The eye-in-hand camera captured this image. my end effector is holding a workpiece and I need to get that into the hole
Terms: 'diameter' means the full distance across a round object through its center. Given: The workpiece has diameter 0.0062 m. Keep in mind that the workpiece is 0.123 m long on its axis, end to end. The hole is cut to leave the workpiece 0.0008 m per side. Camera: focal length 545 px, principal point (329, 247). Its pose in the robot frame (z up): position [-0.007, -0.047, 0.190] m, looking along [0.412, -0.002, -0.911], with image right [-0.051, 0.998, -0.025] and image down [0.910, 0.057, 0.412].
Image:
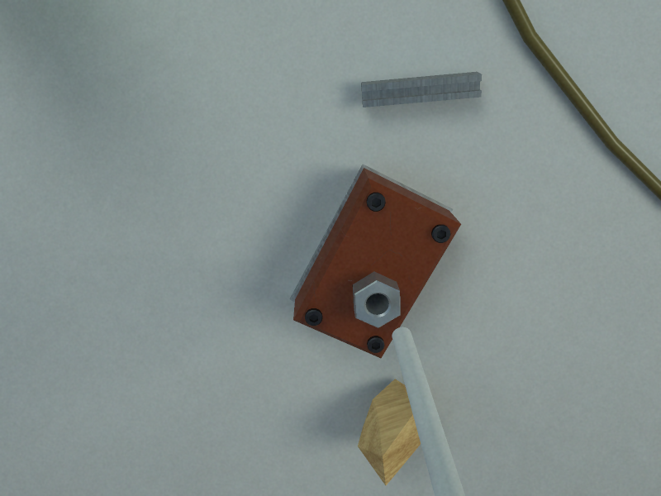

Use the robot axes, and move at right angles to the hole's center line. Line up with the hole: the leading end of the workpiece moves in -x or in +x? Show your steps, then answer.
Move right ≈ -4.9 mm, along [-0.32, 0.94, -0.07]
Move away from the camera ≈ -6.7 mm, along [0.94, 0.33, 0.08]
x: -4.9 × -0.32 + -6.7 × 0.94 = -4.7 mm
Final answer: -x

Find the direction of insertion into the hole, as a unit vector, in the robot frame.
[0.10, -0.04, -0.99]

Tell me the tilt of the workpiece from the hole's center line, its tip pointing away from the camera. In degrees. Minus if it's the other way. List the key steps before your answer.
If it were straight, the workpiece would be seen about 29° from end-on
It's seen about 34° from end-on
Its rear end leans 34 - 29 = 5° away from the camera, so its tip points towards the camera
Final answer: -5

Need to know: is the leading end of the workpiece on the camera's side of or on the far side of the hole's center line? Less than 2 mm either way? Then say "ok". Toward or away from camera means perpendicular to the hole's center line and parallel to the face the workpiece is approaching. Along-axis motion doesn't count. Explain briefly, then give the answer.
Tip at (401, 335), hole at (377, 305)
Gap along the axis ≈ 11.9 mm
Pushed straight in, it lands at (396, 318)
Its miss has a component of 18.0 px away from the camera
Scale that way ≈ 2.69 px/mm
Offset = 18.0 / 2.69 = 6.7 mm
Final answer: far side

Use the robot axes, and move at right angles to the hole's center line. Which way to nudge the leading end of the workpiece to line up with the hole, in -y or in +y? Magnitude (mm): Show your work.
Move right ≈ -4.9 mm, along [-0.32, 0.94, -0.07]
Move away from the camera ≈ -6.7 mm, along [0.94, 0.33, 0.08]
y: -4.9 × 0.94 + -6.7 × 0.33 = -6.8 mm
Final answer: -y, 6.8 mm

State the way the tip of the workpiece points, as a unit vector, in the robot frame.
[0.02, -0.07, -1.00]

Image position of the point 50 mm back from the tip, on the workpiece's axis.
(436, 452)

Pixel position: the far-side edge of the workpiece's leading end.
(403, 343)

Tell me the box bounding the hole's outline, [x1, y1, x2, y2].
[366, 294, 389, 315]

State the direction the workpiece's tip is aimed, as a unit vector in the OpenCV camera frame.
[-0.04, -0.40, 0.92]

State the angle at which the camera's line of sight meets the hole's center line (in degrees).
26°

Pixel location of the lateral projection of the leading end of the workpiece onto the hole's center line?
(381, 321)
